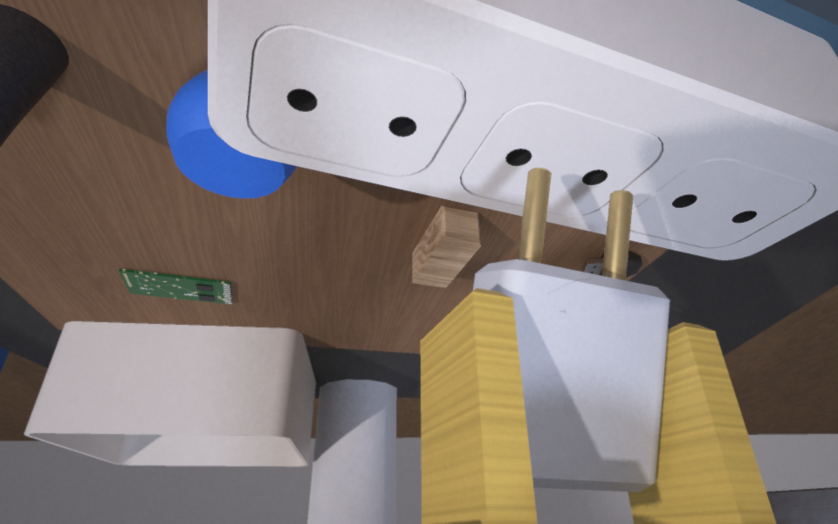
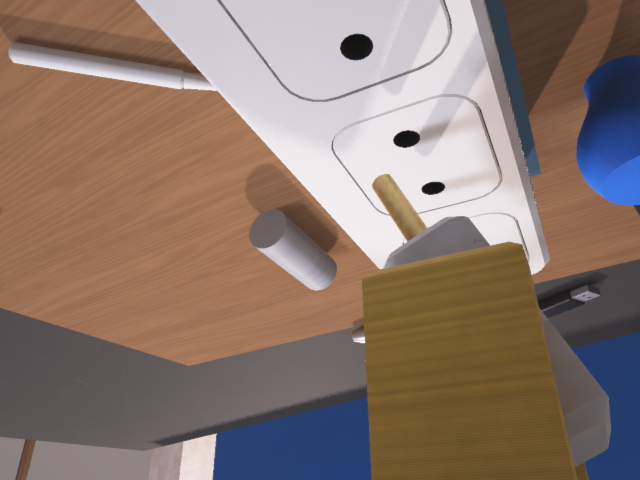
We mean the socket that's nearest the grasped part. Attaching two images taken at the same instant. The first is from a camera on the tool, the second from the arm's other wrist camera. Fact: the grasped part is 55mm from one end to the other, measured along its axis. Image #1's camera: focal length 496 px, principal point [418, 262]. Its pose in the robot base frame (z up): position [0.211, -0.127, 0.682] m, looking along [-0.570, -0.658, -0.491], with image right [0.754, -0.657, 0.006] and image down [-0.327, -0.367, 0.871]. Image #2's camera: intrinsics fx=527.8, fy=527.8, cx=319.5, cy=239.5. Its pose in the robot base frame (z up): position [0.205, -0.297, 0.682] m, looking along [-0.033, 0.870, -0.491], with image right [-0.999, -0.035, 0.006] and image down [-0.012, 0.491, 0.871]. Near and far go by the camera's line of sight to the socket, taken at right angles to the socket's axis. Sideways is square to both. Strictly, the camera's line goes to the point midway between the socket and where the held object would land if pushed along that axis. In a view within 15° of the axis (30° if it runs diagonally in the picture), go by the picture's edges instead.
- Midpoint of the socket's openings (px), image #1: [557, 167]
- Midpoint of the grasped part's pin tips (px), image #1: [582, 181]
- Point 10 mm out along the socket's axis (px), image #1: [564, 206]
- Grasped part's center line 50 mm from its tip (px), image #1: [554, 446]
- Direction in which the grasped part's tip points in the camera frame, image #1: [0.14, -0.98, 0.13]
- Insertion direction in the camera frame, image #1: [-0.01, -0.87, 0.49]
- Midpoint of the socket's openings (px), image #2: [420, 165]
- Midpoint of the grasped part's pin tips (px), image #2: [396, 204]
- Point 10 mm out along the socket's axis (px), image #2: [425, 204]
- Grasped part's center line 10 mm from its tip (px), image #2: [419, 238]
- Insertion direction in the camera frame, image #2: [-0.01, -0.87, 0.49]
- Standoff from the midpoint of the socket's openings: 8.2 mm
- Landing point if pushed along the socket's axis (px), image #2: [394, 172]
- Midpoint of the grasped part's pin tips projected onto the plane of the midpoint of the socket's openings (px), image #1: [575, 149]

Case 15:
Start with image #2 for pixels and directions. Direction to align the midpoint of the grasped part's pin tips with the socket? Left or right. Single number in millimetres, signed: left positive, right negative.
-5.8

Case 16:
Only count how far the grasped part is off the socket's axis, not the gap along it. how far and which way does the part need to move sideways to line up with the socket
5.8 mm right

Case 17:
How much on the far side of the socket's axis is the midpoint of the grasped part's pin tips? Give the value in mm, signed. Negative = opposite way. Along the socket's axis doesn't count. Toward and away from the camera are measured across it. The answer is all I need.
1.4

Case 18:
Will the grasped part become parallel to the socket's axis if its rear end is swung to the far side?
Yes

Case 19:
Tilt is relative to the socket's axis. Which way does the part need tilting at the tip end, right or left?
Right

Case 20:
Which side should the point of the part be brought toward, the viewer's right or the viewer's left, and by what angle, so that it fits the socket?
The viewer's right, 23.0°

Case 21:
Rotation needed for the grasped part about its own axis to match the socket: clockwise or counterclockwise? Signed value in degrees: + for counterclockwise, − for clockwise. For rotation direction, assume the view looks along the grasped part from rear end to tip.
0.0

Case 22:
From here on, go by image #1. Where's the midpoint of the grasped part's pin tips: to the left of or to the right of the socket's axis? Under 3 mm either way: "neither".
Right
